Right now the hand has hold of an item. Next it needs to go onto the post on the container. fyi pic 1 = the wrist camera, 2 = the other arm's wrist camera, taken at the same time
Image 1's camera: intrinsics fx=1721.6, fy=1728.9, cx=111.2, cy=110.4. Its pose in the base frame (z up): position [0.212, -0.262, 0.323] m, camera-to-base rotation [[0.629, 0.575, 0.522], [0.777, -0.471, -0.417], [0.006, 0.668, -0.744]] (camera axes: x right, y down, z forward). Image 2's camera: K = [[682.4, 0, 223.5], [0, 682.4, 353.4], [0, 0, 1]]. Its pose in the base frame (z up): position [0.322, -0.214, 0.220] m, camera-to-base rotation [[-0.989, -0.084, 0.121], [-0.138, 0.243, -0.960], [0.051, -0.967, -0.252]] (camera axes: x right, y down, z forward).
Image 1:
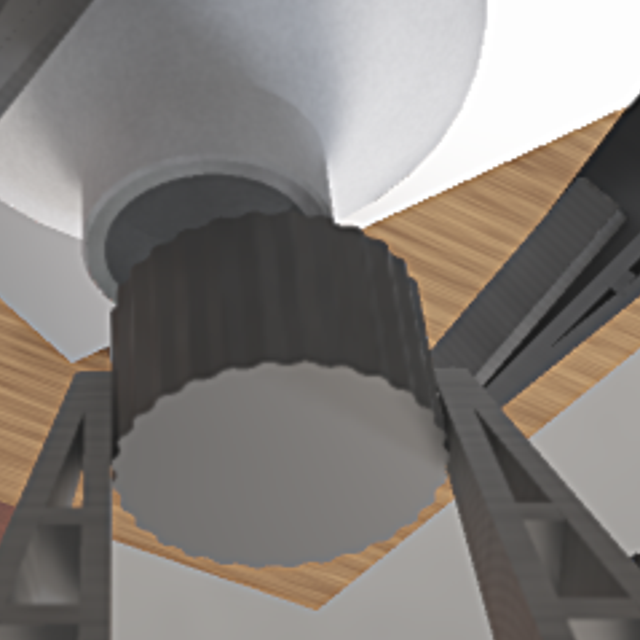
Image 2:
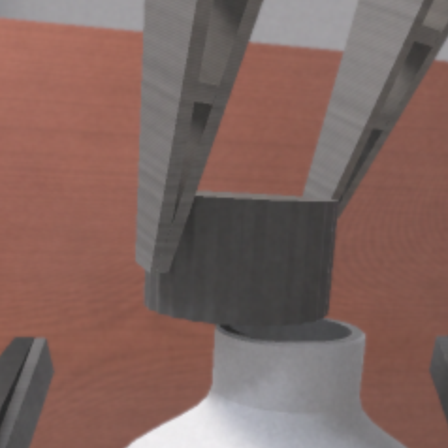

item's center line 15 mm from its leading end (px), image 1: (275, 429)
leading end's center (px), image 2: (236, 306)
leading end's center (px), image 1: (265, 320)
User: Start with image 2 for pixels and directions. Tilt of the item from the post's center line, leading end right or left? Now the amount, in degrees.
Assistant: 0°
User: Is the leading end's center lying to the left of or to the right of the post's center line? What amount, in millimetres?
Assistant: left, 10.3 mm
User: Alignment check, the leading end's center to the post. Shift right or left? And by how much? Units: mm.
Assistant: right, 10.3 mm
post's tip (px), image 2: (290, 327)
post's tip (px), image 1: (208, 249)
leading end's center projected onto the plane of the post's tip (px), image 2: (235, 322)
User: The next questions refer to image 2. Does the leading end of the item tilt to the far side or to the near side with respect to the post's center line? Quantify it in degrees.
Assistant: 0°
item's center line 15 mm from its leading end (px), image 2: (240, 225)
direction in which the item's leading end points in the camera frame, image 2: [-0.05, 0.97, 0.25]
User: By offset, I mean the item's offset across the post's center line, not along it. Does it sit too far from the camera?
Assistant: Yes.
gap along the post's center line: 3.1 mm
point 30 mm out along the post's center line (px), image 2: (302, 160)
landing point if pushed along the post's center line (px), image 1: (263, 299)
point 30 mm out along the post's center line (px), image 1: (223, 477)
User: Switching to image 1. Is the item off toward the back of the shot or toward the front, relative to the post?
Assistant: Toward the back
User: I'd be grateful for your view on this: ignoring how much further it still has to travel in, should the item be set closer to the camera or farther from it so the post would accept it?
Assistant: closer
